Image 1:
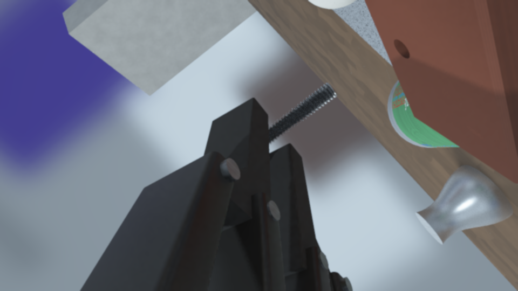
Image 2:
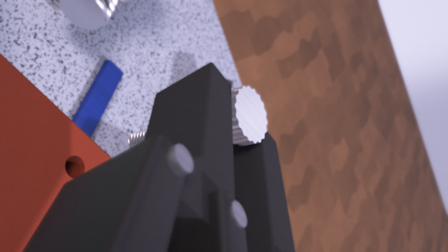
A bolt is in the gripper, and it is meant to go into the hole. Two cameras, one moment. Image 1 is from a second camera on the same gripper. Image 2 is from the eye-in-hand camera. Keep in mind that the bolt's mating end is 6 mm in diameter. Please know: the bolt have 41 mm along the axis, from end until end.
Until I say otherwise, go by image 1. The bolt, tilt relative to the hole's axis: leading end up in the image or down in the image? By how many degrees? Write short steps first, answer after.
Leading end at [332, 89]
20 mm back along its center line: [284, 124]
If it were straight, that would be at [284, 124]
The difference has a component of 0.1 px up in the image
At about 2.92 px/mm, that's 0.1 / 2.92 = 0.0 mm
Its back end leans asin(0.0 / 20) = 0° that way
Answer: 0°
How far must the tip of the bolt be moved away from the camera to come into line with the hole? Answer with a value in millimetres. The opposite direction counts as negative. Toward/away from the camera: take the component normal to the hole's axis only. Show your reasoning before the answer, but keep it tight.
Image 1: leading end at [332, 89], hole at [401, 49]
Image 2: leading end at [135, 142], hole at [75, 167]
Let g be the gap along the axis, d the offset away from image 1's camera, and s the offset downward in image 1
s ≈ -3.1 mm
In image 1 it looks 24.0 mm out along the axis: 0.93 g + 0.36 d = 24.0
In image 2 it looks -2.8 mm across the axis (down is positive): -0.97 d - 0.26 s = -2.8
Solving: g = 24.4 mm, d = 3.7 mm
Answer: -3.7
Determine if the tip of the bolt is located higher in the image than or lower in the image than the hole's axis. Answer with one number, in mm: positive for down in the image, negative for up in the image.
-3.1
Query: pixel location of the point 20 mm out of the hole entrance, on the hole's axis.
[350, 87]
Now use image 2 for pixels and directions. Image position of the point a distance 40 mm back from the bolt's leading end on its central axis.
[248, 115]
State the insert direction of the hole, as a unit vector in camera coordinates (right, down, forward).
[-0.80, 0.20, 0.57]
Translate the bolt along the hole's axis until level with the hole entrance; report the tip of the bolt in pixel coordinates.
[83, 156]
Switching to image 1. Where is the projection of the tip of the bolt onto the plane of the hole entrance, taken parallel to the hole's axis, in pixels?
[392, 44]
